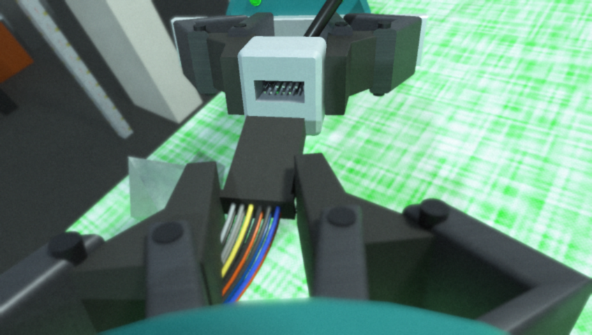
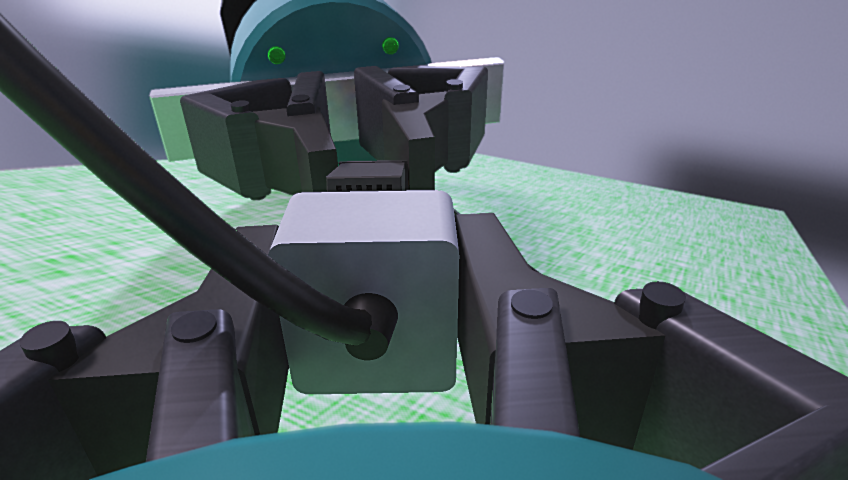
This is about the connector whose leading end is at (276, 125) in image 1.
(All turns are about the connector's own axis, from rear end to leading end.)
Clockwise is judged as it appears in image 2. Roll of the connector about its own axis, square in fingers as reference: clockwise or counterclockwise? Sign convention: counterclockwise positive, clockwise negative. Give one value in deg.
-5
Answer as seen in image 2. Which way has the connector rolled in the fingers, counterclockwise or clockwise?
Clockwise
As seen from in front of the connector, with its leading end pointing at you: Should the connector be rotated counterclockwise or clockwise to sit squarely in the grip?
Counterclockwise
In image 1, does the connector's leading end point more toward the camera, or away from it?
Away
